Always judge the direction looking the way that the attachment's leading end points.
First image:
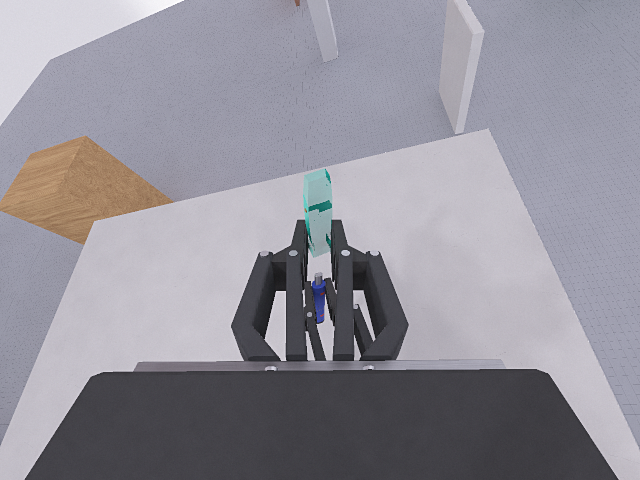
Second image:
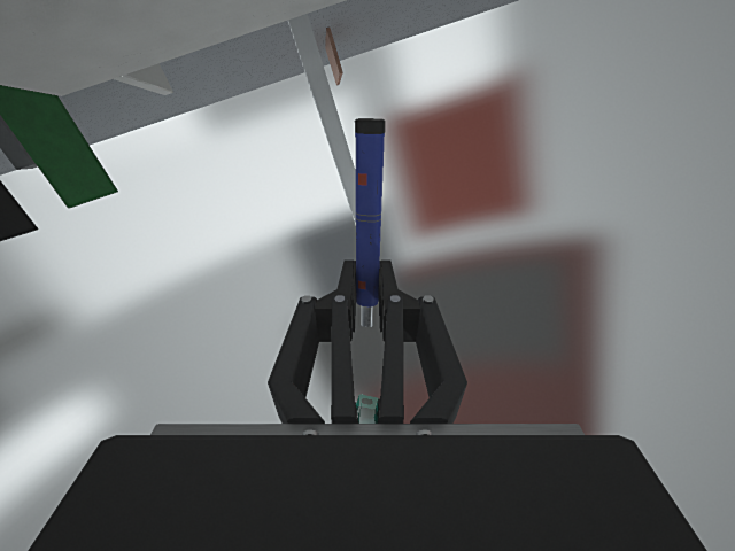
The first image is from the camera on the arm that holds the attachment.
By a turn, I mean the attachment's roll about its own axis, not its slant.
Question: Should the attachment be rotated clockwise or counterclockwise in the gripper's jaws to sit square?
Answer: Clockwise
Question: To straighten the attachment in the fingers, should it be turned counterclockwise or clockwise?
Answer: Clockwise
